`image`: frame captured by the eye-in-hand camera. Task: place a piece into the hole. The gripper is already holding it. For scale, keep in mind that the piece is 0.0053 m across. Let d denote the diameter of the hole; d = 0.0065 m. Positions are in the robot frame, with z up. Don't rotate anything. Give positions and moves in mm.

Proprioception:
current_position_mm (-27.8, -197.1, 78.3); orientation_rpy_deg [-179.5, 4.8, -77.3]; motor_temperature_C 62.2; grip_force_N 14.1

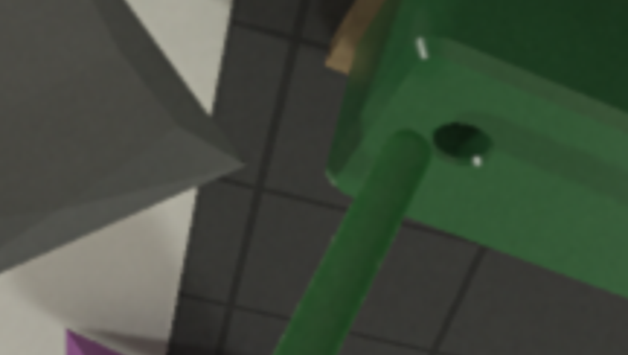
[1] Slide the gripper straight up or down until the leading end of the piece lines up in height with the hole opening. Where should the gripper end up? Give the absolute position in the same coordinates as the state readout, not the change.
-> (-27.8, -197.1, 73.8)
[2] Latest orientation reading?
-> [-179.5, 4.8, -77.3]
